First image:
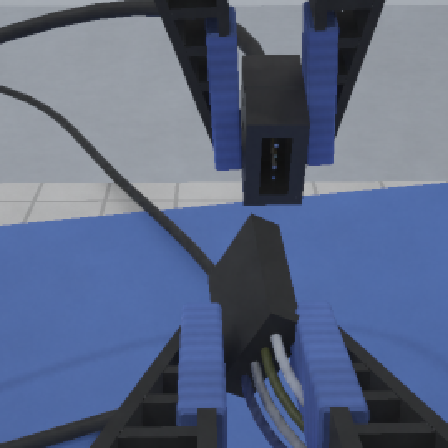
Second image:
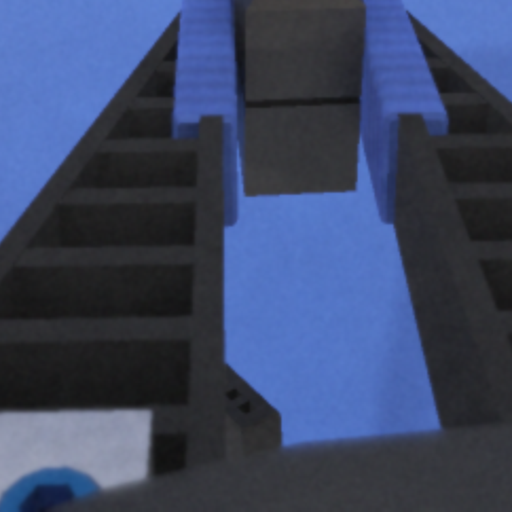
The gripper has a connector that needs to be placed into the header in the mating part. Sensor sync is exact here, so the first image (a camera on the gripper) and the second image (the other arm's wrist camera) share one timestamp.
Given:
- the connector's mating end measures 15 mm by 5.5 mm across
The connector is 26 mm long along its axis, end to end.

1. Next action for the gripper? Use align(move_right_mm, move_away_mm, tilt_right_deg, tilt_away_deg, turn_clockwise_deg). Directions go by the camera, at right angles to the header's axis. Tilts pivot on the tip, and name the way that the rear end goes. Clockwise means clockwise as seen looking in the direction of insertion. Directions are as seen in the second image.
align(7.1, 9.4, -4, 11, -29)

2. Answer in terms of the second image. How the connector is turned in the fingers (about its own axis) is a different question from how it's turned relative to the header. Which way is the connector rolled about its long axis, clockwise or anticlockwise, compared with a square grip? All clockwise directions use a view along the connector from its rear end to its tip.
clockwise

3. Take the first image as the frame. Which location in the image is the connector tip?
(242, 250)

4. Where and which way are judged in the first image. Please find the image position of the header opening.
(275, 167)

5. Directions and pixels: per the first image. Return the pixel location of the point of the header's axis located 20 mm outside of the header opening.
(282, 240)

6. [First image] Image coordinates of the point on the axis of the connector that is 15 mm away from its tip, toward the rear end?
(252, 308)

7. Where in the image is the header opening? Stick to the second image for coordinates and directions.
(289, 134)

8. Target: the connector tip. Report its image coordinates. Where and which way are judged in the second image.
(226, 387)

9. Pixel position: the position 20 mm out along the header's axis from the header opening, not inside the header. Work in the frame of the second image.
(285, 267)

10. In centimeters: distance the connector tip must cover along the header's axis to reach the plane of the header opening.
3.0 cm

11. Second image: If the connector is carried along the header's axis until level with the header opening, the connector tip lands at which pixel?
(226, 184)

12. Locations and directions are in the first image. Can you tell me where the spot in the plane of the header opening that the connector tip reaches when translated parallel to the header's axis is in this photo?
(236, 134)

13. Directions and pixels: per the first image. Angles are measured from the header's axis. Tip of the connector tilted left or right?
Left

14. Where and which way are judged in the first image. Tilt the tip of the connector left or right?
Right
